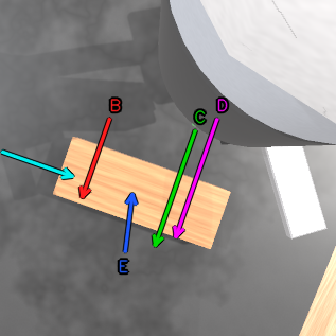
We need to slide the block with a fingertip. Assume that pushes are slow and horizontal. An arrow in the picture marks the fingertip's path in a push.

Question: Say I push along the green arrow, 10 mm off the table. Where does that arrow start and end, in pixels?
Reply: From [195, 130] to [155, 245]

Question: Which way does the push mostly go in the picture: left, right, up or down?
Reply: down

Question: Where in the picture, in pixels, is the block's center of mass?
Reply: [142, 191]

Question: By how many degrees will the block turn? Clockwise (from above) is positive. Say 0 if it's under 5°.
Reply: 57
